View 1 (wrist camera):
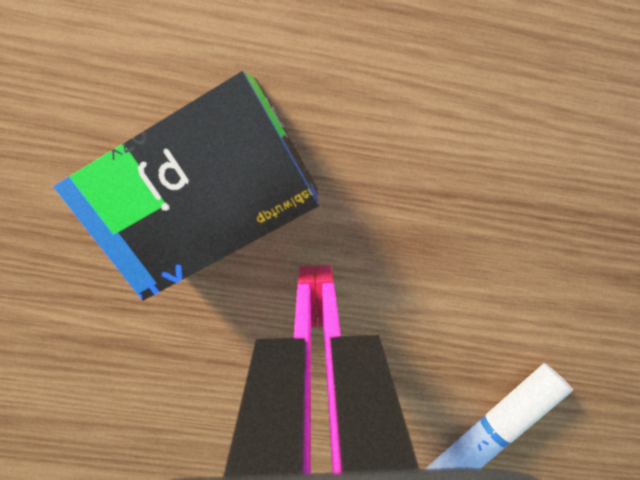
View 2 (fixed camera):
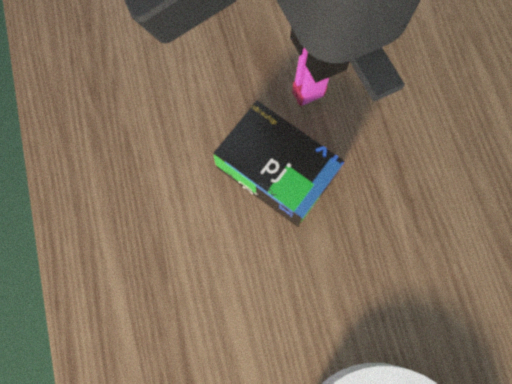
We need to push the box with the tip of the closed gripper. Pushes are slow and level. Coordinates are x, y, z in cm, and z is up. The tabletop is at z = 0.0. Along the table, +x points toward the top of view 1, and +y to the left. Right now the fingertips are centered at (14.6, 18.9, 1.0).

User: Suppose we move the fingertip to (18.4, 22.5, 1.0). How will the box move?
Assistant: It slides along with almost no turn.

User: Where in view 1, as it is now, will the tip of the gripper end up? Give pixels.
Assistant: (226, 204)

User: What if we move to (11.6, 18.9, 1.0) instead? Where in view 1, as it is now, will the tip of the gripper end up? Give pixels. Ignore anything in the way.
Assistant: (316, 347)

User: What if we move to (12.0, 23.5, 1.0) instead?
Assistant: (216, 341)

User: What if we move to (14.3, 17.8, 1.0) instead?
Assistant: (340, 294)

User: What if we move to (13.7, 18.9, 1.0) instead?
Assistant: (316, 307)

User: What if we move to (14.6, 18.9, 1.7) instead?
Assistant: (316, 295)

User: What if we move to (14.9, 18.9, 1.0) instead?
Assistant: (316, 281)
